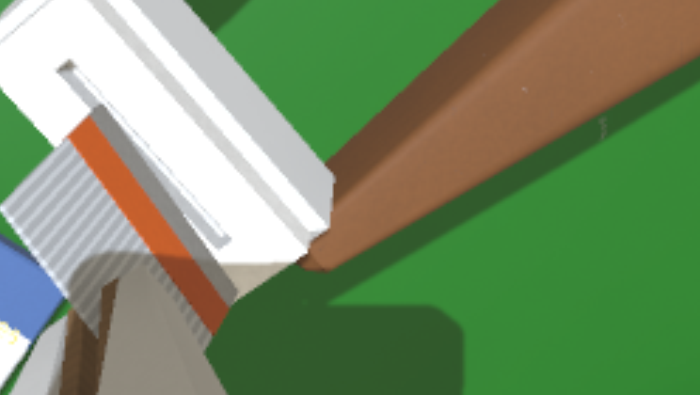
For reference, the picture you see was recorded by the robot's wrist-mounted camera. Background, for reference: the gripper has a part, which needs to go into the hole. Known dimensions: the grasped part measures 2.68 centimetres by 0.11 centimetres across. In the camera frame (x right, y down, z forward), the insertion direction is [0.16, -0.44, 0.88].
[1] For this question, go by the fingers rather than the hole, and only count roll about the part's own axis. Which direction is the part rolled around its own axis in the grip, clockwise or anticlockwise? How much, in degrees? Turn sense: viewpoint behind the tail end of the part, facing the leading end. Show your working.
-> Across its leading end, its midline runs from (99, 105) to (235, 292)
Square in the fingers, that would run from (97, 106) to (237, 291)
So it's rolled about 1° clockwise
Answer: 1° clockwise

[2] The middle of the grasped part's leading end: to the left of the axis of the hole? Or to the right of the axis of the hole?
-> right

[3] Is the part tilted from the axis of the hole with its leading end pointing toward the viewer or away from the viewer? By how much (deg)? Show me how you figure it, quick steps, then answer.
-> Leading end at (168, 200)
20 mm back along its center line: (106, 284)
If it were straight, that would be at (138, 283)
The difference has a component of 13.5 px away from the viewer
At about 8.63 px/mm, that's 13.5 / 8.63 = 1.6 mm
Its tail end leans asin(1.6 / 20) = 5° that way, so its leading end points toward the viewer
Answer: 5° toward

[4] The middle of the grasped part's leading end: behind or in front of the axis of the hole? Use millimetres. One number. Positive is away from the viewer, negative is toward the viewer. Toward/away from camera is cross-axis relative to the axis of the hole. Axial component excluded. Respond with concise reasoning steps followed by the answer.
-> Leading end at (168, 200), hole at (145, 158)
Gap along the axis ≈ 1.4 mm
Pushed straight in, it lands at (170, 195)
Its miss has a component of 24.8 px away from the viewer
Scale that way ≈ 7.97 px/mm
Offset = 24.8 / 7.97 = 3.1 mm
Answer: 3.1

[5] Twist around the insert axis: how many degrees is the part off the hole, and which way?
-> 4°, clockwise

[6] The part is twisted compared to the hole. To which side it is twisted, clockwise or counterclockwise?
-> Clockwise

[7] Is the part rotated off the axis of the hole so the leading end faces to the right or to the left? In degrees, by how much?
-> 9° right

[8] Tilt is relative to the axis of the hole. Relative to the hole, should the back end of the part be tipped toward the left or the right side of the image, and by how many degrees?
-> Toward the right side, 9 degrees

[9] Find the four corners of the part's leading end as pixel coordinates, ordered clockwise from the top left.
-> (96, 107), (103, 102), (238, 290), (231, 294)

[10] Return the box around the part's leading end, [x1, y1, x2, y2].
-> [96, 102, 238, 294]

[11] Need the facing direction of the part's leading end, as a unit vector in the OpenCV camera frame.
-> [0.32, -0.44, 0.84]

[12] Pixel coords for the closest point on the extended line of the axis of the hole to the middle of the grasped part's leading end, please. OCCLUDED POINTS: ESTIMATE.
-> (142, 163)

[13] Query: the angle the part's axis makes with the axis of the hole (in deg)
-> 10
